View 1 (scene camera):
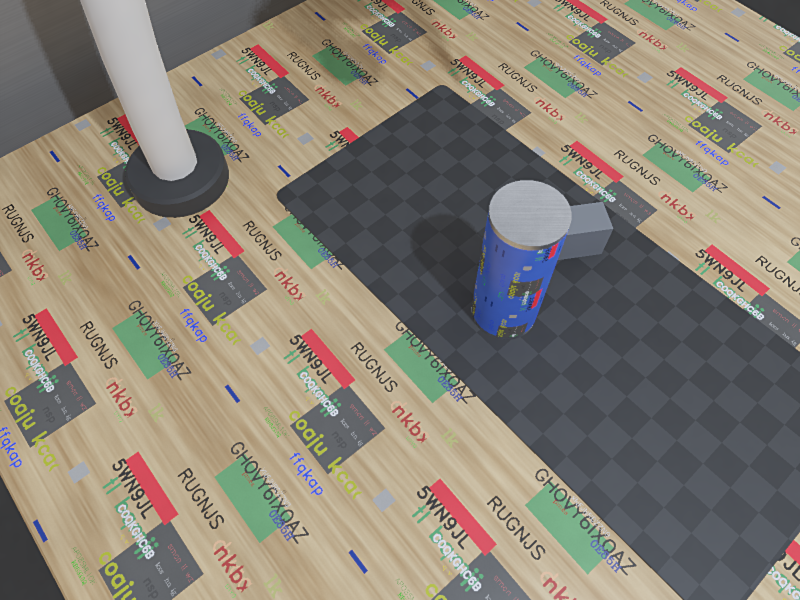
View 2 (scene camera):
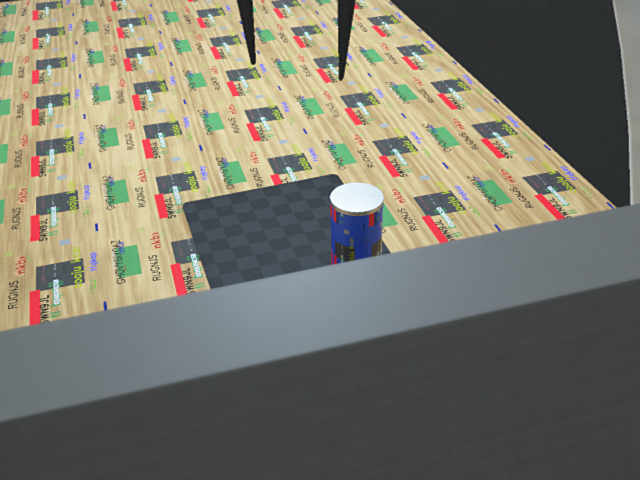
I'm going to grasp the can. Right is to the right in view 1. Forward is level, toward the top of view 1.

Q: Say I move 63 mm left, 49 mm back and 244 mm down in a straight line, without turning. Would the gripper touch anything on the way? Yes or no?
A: Yes
